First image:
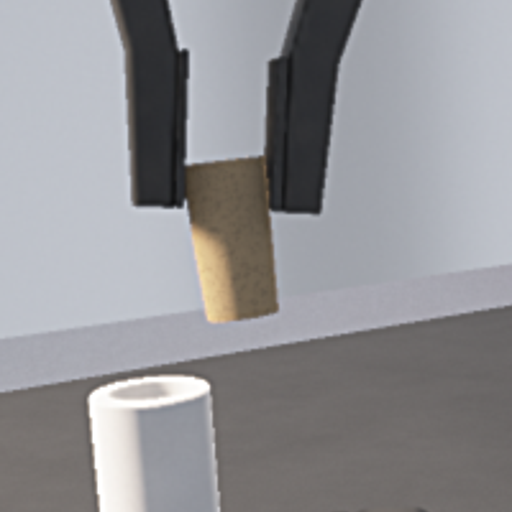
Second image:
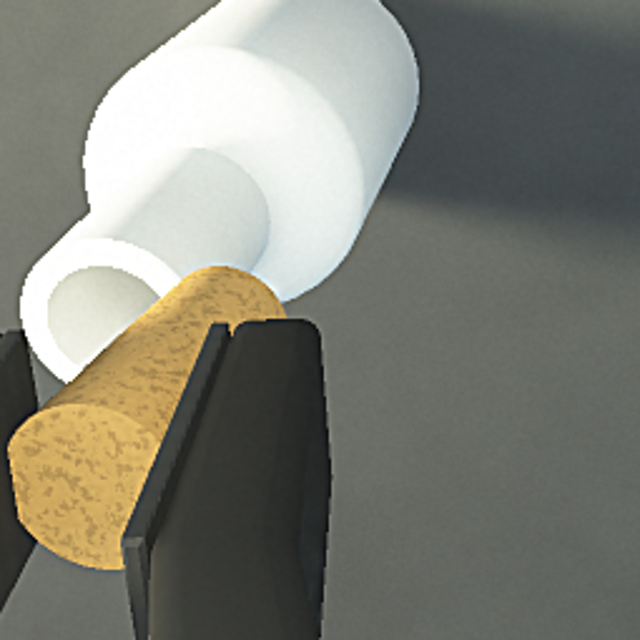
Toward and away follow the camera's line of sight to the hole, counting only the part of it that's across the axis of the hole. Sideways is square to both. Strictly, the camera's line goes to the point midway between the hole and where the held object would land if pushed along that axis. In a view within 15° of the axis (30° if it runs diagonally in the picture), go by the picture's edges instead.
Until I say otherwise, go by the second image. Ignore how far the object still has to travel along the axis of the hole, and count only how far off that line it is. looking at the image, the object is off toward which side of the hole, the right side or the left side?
the right side
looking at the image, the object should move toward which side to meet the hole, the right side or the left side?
the left side
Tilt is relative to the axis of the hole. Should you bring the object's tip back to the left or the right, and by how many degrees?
The left, 4.0°
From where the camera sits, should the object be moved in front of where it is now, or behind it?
behind
